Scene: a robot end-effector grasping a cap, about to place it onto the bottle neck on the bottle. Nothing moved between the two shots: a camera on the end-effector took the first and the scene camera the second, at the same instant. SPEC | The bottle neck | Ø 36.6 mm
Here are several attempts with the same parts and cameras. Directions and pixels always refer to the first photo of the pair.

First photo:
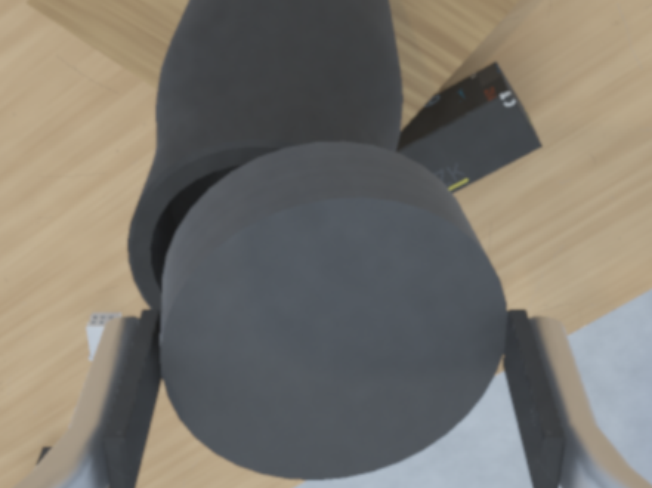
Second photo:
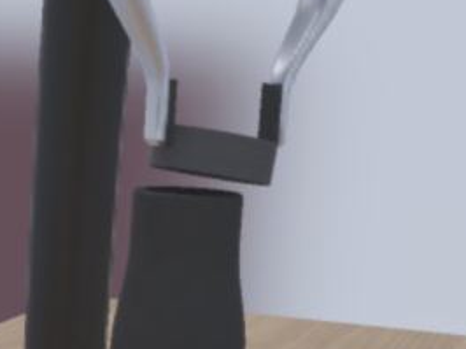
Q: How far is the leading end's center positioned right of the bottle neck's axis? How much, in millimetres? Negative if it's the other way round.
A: 8.4
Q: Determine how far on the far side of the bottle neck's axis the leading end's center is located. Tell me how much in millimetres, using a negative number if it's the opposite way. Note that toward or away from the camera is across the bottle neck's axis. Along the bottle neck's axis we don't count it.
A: -0.9
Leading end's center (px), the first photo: [322, 280]
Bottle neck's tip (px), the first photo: [261, 260]
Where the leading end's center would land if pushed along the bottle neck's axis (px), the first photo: [323, 258]
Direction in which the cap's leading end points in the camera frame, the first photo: [-0.15, -0.40, 0.90]

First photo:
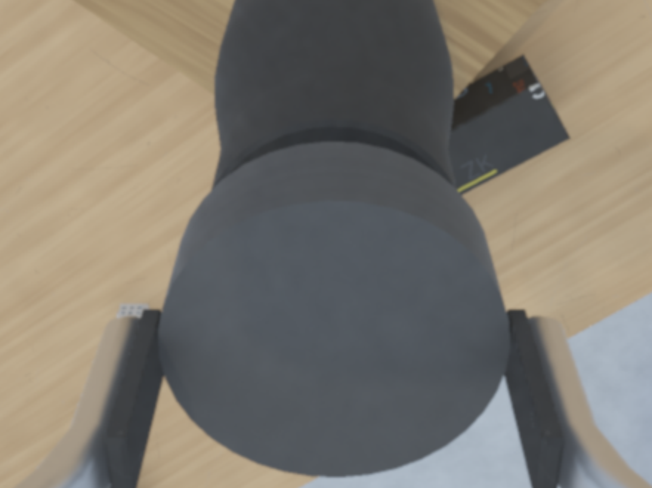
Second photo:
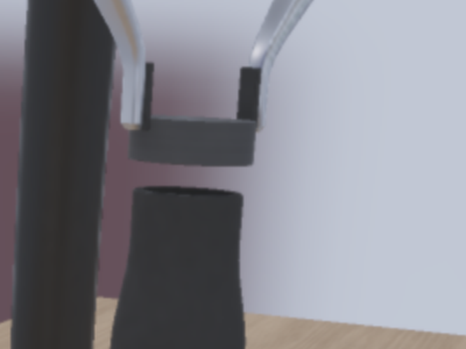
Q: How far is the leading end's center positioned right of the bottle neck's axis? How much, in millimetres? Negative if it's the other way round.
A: 0.0
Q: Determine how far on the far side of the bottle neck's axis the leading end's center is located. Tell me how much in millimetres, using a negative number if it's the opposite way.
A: 0.0
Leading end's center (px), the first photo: [334, 279]
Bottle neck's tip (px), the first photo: [334, 237]
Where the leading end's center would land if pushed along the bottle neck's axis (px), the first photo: [334, 237]
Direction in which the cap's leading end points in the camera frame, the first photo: [0.00, -0.42, 0.91]

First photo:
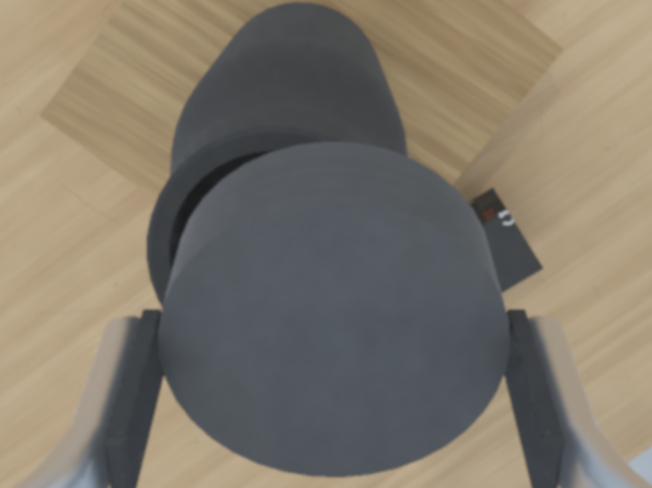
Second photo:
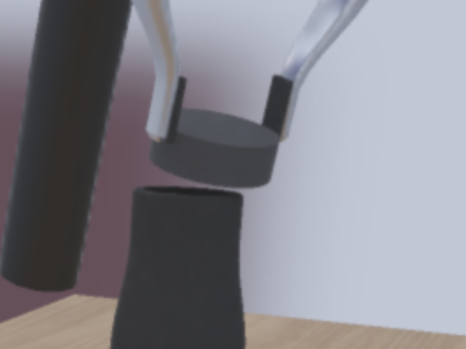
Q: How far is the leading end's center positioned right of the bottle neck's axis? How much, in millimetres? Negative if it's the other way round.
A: 7.9
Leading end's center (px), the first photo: [334, 279]
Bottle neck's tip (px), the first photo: [276, 254]
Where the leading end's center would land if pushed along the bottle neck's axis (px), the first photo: [333, 257]
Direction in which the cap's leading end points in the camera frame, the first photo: [0.00, -0.42, 0.91]

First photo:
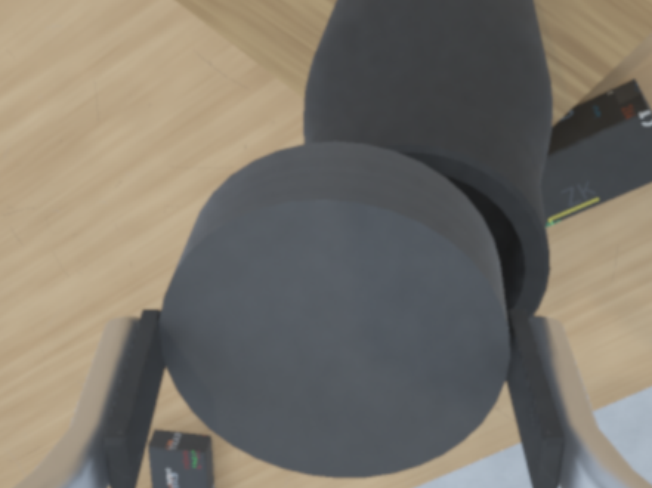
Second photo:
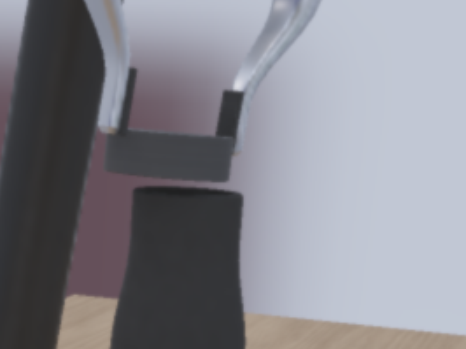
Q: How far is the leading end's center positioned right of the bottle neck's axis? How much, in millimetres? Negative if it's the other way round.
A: -9.0
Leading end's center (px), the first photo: [341, 279]
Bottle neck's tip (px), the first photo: [412, 266]
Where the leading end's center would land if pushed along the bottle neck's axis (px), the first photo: [345, 257]
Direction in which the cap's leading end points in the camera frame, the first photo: [0.09, -0.41, 0.91]

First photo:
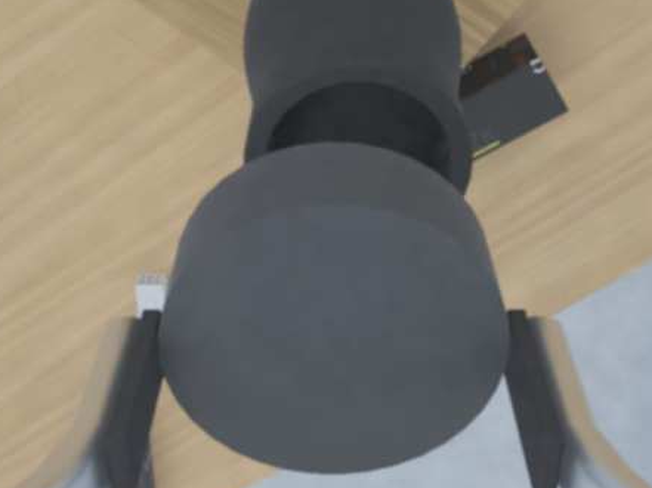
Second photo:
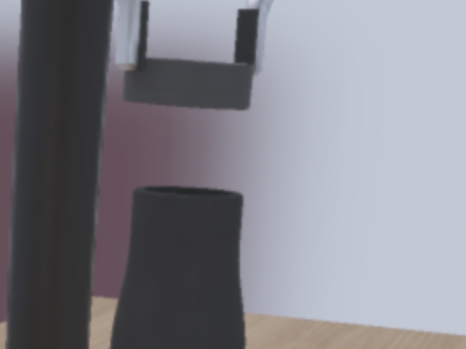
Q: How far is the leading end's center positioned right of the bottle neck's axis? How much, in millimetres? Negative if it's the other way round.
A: -4.0
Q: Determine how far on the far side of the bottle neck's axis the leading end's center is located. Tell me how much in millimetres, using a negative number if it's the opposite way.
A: 0.6
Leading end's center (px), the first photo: [333, 277]
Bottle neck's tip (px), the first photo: [358, 167]
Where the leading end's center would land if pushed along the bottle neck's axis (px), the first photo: [333, 171]
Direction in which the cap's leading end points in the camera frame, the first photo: [-0.01, -0.44, 0.90]
